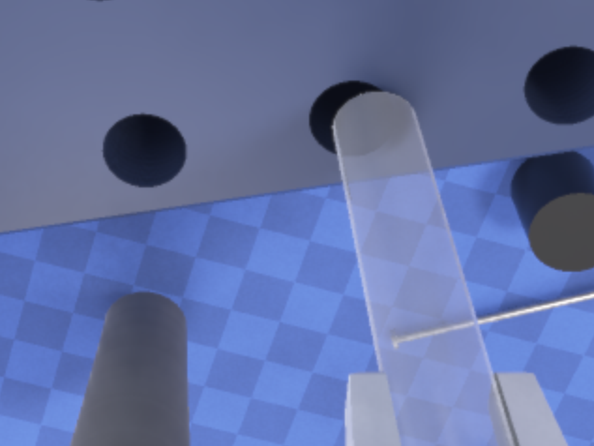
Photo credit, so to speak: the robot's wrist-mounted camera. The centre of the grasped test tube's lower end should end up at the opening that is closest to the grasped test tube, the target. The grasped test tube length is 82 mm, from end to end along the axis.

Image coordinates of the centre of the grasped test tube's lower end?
(374, 122)
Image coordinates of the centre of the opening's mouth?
(352, 119)
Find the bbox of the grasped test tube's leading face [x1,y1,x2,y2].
[336, 91, 411, 151]
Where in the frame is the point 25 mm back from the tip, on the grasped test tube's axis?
(399, 224)
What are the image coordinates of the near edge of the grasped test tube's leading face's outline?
(368, 92)
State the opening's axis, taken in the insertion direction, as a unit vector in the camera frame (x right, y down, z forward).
[0.04, -0.39, 0.92]
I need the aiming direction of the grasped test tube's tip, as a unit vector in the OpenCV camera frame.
[-0.01, -0.52, 0.86]
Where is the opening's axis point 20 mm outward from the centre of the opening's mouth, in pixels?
(363, 182)
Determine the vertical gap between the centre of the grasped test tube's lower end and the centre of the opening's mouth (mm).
1
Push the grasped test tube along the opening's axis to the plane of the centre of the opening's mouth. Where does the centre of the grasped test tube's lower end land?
(373, 119)
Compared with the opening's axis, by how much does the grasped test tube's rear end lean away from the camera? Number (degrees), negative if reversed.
9
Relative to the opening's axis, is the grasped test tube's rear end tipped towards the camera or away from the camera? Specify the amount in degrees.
9 deg away
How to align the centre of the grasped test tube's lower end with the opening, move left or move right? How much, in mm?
3 mm left
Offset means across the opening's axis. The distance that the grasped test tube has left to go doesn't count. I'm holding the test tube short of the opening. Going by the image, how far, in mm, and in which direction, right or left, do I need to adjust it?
3 mm, left
